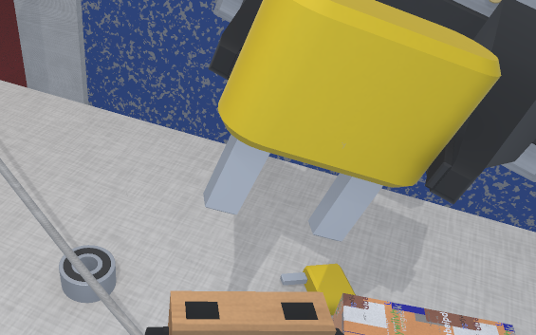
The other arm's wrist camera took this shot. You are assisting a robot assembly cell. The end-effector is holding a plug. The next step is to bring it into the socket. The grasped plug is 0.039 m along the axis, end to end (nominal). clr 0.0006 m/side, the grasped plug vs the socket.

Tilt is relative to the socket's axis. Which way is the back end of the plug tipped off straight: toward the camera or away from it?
The back end is tipped away from the camera.
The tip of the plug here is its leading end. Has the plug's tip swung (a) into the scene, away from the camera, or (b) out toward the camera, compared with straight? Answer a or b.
b
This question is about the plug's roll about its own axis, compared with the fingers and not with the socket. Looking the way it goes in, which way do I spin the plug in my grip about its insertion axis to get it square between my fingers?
Clockwise
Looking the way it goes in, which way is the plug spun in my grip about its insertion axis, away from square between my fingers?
Counterclockwise
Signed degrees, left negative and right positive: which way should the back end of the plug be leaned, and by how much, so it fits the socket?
-15°
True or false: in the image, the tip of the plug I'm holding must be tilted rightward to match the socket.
True
